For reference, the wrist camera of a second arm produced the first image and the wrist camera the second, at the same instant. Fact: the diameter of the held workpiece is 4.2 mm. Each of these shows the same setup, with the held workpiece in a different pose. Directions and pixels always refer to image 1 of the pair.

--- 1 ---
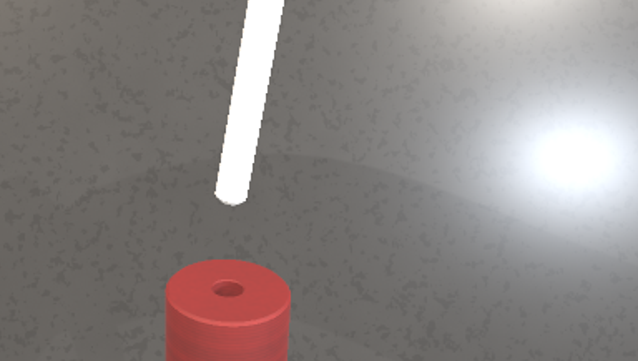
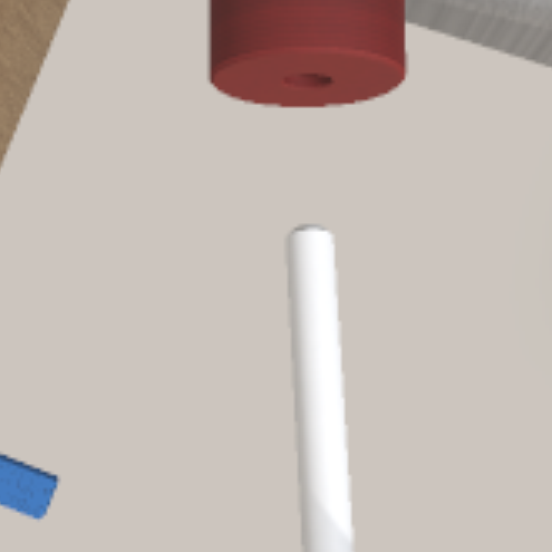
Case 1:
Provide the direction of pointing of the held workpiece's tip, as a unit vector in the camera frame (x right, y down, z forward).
[-0.13, 0.93, 0.33]

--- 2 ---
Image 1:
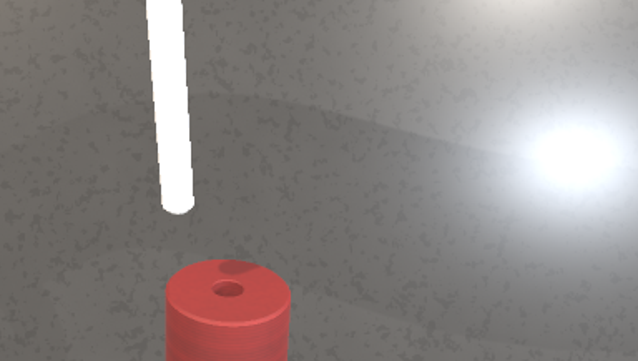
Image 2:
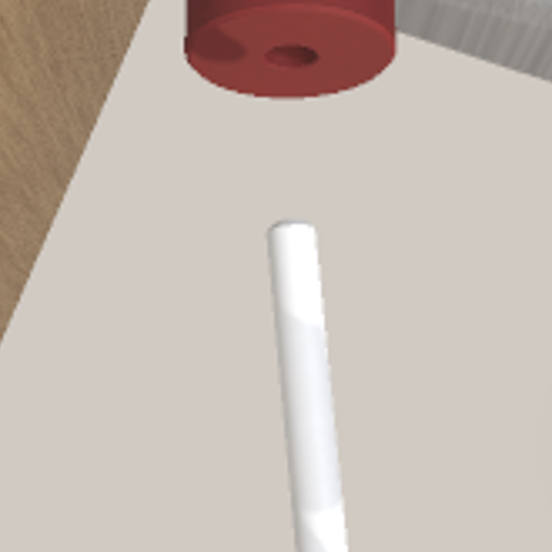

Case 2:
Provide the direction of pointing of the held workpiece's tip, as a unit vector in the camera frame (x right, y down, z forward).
[0.07, 0.92, 0.38]
